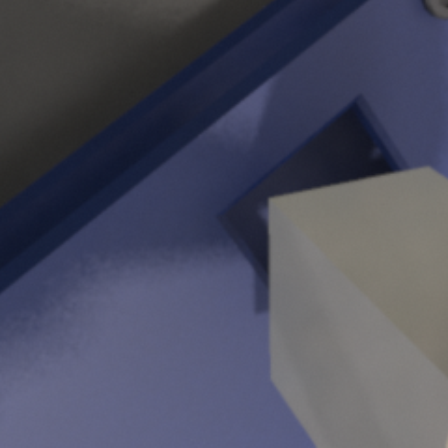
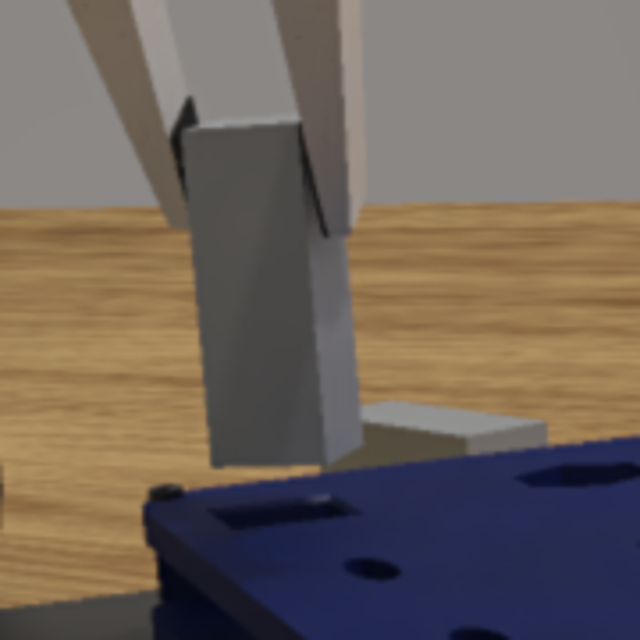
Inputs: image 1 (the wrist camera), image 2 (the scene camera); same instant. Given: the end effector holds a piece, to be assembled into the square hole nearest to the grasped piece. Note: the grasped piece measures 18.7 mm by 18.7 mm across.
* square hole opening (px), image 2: (283, 511)
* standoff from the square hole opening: 9.0 mm
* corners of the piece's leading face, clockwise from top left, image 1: (268, 198), (428, 166), (430, 332), (270, 378)
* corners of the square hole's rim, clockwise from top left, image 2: (211, 509), (327, 495), (358, 513), (237, 528)
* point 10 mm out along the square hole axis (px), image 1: (369, 248)
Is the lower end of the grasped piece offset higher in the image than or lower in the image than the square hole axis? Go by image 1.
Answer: lower
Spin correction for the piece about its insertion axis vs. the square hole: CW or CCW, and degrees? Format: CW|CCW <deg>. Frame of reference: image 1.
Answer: CCW 32
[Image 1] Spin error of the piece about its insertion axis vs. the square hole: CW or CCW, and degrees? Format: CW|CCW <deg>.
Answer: CW 32
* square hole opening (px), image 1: (336, 219)
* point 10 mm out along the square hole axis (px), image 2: (278, 448)
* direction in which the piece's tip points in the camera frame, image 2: [0.09, 0.99, 0.09]
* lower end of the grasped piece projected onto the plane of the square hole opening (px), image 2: (293, 513)
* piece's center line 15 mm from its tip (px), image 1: (410, 324)
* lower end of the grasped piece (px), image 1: (352, 267)
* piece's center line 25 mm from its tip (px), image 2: (274, 296)
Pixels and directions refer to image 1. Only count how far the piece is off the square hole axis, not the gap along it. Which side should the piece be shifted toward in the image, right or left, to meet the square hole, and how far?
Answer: Right, 1.6 mm
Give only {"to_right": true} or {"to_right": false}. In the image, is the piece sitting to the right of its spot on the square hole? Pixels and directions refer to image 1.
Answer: {"to_right": false}
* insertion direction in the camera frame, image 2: [0.09, 0.99, 0.09]
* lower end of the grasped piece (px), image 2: (288, 456)
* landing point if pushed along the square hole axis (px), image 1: (323, 239)
